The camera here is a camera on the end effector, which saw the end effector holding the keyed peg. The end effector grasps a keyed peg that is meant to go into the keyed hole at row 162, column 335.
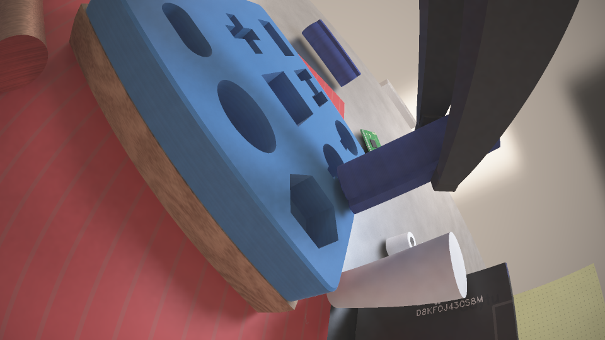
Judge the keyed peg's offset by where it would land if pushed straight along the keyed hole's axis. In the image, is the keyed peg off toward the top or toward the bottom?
Bottom

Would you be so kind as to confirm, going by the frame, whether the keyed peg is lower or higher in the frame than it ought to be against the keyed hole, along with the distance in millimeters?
Lower, 13.3 mm

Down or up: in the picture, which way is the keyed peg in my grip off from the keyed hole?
down

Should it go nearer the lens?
No

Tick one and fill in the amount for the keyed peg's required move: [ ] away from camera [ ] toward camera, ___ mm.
Away from camera, 10.7 mm

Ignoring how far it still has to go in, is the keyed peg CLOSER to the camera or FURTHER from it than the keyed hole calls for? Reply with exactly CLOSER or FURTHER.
CLOSER

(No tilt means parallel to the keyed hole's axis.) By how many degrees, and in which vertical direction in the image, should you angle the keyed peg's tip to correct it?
4° down

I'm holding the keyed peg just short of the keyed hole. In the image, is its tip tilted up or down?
Up

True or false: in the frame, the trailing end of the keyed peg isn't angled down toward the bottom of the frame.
False

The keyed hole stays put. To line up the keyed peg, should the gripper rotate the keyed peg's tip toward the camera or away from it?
Rotate the tip 8° away from the camera.
